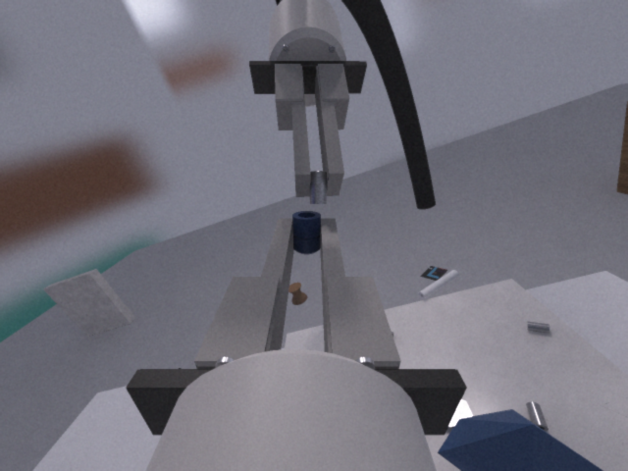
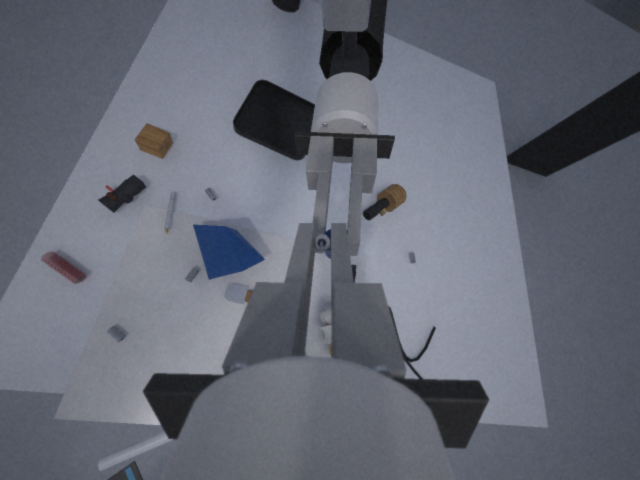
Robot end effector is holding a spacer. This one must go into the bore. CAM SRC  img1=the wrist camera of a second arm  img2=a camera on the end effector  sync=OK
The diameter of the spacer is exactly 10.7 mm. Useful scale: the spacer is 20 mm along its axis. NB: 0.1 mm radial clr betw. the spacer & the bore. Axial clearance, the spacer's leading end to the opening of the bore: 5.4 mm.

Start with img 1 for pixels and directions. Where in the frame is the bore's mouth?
(306, 214)
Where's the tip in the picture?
(318, 204)
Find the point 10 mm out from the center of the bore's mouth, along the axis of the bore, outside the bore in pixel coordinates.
(306, 199)
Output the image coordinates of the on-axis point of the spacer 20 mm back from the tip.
(318, 172)
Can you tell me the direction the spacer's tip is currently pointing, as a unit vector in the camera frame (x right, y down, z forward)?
[0.00, 0.99, 0.11]
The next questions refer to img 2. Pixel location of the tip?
(323, 244)
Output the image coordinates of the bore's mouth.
(335, 239)
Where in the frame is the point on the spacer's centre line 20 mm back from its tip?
(321, 242)
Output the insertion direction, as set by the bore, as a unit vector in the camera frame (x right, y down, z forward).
[0.05, 0.34, 0.94]
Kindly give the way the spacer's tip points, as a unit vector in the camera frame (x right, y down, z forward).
[0.07, 0.07, 1.00]
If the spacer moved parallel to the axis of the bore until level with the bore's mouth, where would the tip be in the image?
(324, 246)
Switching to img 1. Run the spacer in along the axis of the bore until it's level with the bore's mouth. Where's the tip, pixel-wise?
(318, 212)
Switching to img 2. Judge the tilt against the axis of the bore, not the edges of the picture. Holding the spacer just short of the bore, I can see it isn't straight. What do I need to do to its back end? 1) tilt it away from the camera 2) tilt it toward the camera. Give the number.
1
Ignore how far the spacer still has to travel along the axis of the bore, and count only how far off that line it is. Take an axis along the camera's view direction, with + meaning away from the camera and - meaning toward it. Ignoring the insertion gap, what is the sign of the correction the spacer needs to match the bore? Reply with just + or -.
+
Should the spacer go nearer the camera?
No
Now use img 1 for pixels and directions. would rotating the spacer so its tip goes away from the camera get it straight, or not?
yes
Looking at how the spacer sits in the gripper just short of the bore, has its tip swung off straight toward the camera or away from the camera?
Its tip has swung 16° toward the camera.
